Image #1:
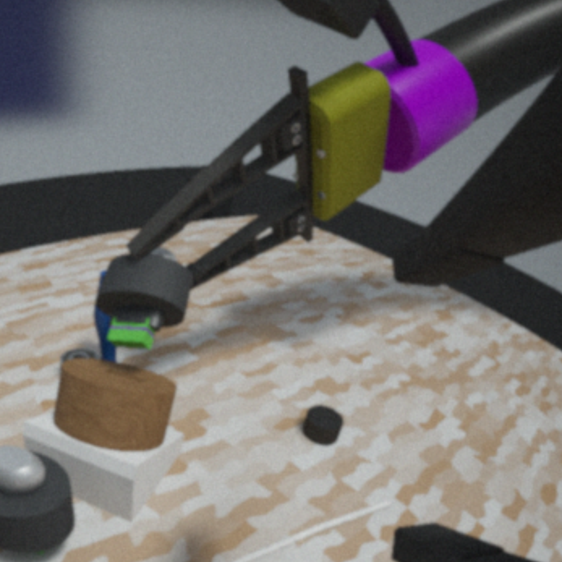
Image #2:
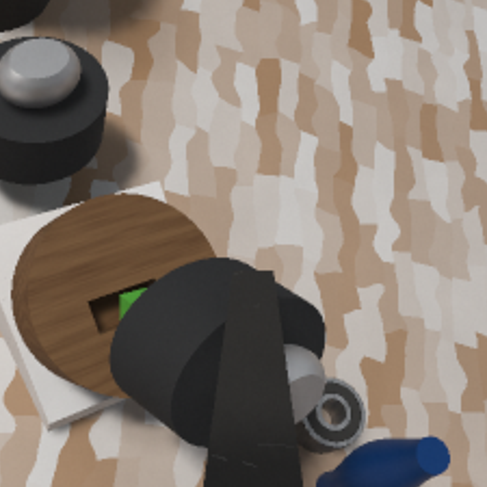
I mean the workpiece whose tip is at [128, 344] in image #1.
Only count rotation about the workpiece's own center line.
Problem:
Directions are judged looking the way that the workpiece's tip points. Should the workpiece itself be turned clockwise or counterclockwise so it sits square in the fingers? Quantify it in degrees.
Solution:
8 degrees counterclockwise
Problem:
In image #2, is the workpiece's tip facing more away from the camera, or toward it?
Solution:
away
